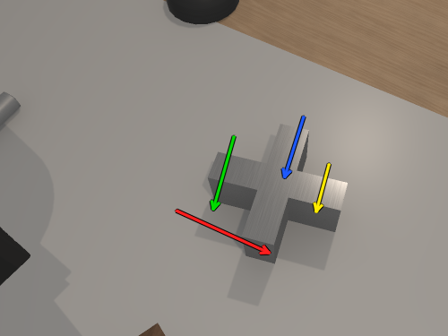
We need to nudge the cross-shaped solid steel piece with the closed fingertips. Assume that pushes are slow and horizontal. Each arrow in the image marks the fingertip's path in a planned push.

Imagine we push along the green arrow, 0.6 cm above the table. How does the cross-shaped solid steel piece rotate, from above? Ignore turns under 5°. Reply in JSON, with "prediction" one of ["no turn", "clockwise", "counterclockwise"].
{"prediction": "counterclockwise"}
